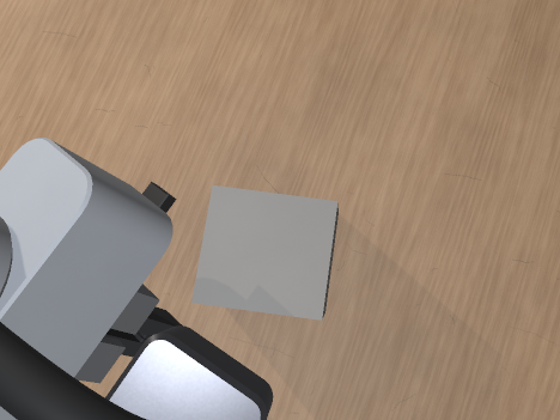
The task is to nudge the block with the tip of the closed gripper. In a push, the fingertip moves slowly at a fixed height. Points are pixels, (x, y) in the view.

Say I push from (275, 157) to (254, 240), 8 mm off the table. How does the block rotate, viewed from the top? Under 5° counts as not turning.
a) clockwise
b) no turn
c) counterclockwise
c
